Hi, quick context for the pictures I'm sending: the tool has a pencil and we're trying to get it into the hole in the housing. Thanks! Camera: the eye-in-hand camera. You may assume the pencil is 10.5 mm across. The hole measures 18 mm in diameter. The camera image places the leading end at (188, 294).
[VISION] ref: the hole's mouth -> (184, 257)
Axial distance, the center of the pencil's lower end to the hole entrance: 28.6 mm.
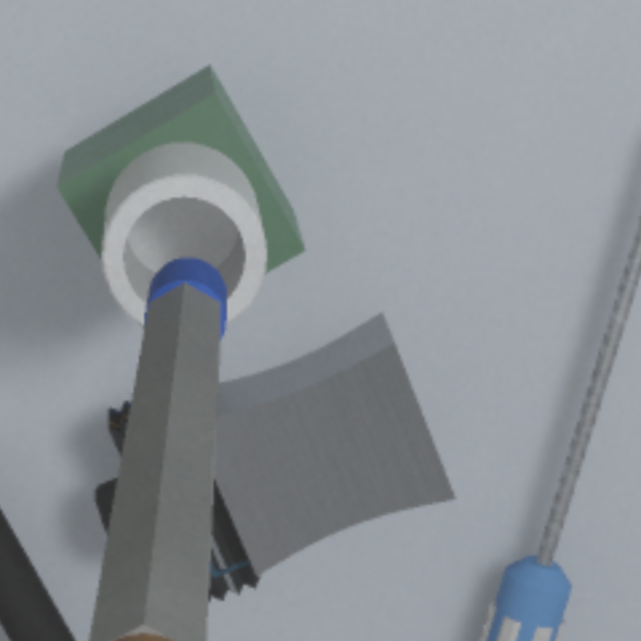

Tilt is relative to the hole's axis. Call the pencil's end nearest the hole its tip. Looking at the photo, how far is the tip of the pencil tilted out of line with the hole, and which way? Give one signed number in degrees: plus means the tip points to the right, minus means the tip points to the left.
2°
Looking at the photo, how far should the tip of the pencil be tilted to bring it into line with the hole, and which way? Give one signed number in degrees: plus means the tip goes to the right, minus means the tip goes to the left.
-2°
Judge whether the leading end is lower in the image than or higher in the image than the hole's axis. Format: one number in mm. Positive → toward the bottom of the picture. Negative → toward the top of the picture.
-1.7
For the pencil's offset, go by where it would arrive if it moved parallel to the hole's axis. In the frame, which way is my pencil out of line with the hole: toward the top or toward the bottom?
top
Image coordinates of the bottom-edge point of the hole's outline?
(183, 316)
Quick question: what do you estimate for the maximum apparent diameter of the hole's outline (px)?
122
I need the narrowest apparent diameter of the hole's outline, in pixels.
119
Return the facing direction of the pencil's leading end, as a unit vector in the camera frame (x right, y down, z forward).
[0.05, -0.36, 0.93]
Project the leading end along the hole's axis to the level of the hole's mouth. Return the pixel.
(184, 245)
